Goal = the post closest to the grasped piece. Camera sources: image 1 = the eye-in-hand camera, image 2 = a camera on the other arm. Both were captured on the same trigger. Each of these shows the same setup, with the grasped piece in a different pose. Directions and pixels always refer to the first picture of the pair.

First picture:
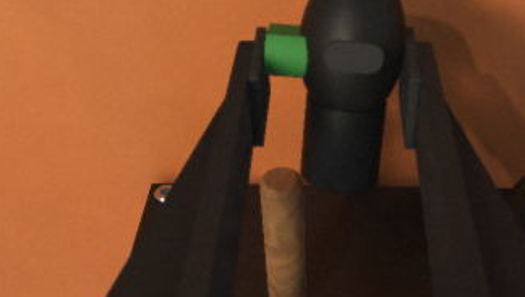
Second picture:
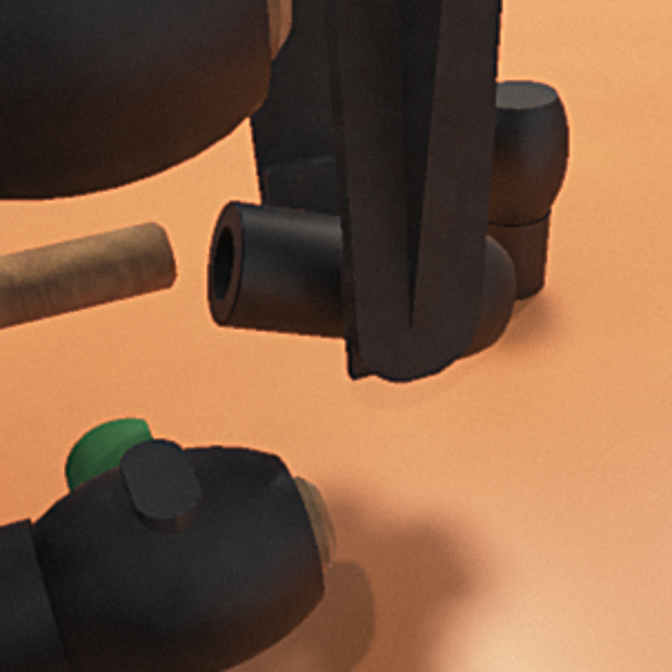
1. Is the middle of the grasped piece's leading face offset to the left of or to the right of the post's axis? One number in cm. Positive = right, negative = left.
1.2

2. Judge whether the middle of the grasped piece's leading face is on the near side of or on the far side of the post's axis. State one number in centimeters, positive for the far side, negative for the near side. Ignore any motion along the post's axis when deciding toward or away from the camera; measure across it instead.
-0.4

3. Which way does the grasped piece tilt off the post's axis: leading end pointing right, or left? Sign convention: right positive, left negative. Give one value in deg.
-5.6

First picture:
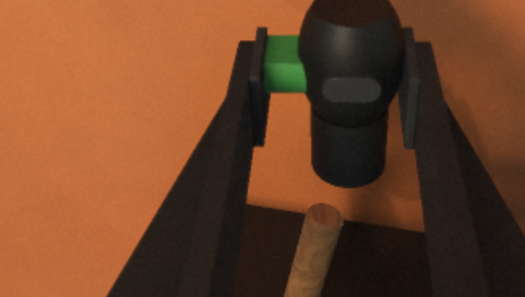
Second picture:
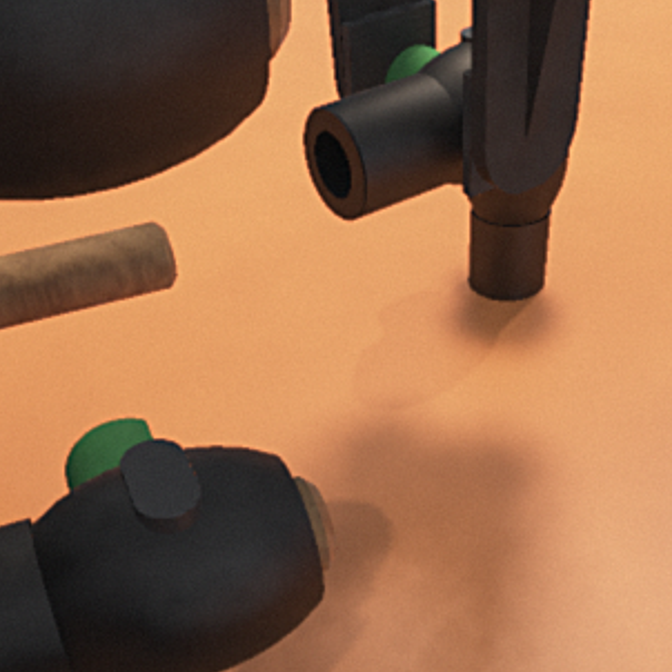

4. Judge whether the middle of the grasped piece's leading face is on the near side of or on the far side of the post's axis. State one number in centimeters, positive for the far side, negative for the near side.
-0.7

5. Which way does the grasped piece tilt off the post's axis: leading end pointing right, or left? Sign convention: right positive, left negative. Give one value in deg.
11.1

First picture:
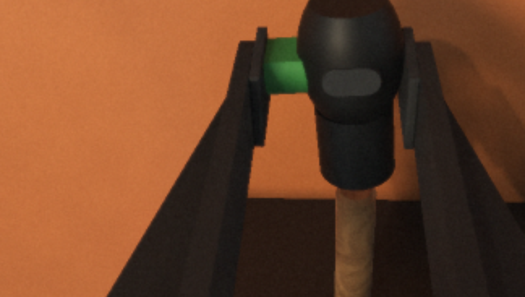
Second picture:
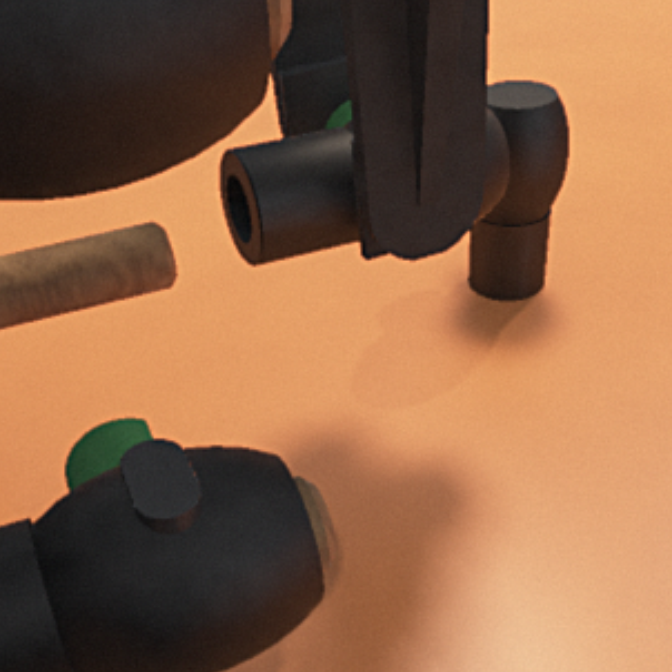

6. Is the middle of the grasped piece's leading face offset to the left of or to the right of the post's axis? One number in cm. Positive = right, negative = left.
0.0

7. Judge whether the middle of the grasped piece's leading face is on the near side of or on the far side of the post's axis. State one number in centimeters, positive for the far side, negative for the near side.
-0.4

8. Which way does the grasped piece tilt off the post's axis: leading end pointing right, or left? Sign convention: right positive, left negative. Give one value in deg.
4.0

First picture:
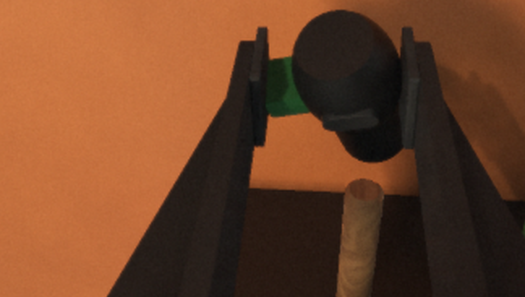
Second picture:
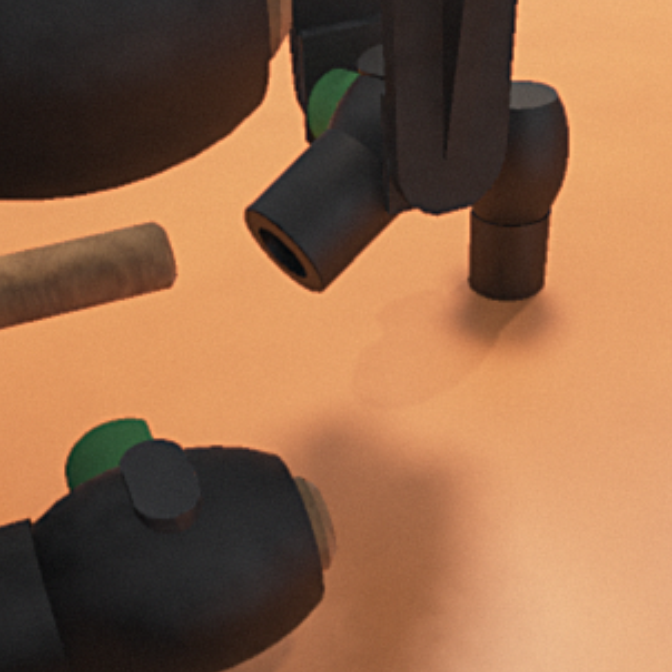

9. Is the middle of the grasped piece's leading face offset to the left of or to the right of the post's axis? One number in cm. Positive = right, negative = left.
0.1

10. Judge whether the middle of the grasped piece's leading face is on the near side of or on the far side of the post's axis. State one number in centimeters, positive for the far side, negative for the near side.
0.3

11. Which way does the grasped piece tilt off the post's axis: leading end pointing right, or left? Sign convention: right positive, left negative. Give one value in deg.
13.2
